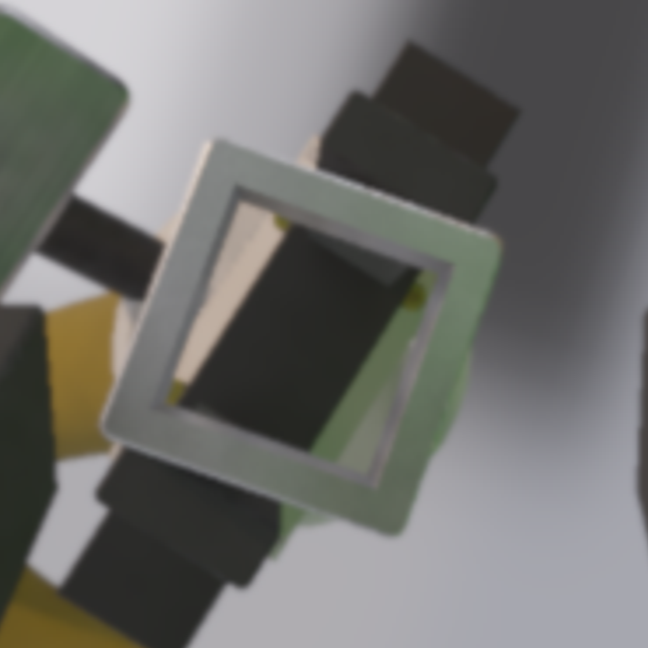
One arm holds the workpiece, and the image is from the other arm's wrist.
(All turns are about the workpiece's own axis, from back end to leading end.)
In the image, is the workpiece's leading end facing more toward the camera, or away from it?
toward

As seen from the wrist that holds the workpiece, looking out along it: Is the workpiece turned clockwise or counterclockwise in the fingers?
clockwise
